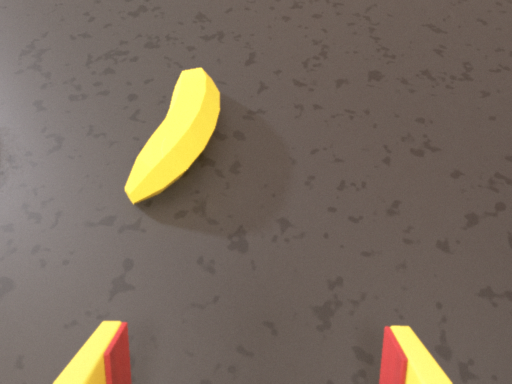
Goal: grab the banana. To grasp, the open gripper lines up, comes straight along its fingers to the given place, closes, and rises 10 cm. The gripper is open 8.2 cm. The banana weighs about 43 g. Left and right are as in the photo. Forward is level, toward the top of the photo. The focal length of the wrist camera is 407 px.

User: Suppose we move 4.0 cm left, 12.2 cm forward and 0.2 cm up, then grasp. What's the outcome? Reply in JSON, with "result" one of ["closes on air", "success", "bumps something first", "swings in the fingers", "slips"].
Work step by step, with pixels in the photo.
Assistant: Open fingertips: (93, 98) and (257, 100)
Their height above the table: 4.2 cm
Way in: clear.
Between the pads: nothing. They close 1.2 cm to the side of it.
Answer: {"result": "closes on air"}

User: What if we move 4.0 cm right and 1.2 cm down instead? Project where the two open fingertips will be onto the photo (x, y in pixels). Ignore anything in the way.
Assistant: (252, 362) and (487, 366)
